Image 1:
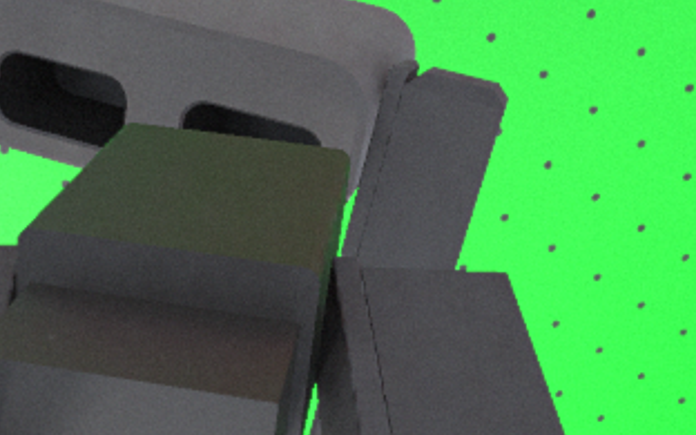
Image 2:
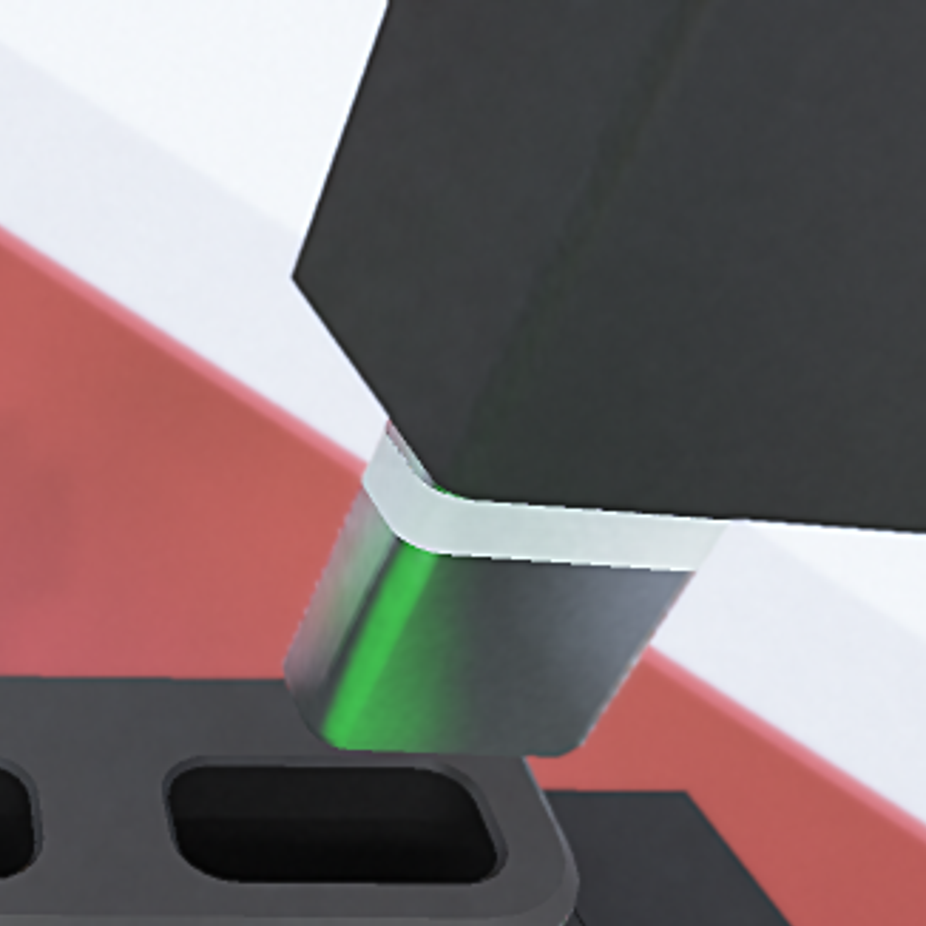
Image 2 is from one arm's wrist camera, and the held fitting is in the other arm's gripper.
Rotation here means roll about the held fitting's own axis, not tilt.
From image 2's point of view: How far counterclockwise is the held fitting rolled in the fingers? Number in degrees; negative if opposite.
-2
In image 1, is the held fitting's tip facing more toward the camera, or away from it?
Away
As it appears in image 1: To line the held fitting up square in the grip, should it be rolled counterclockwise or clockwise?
Counterclockwise
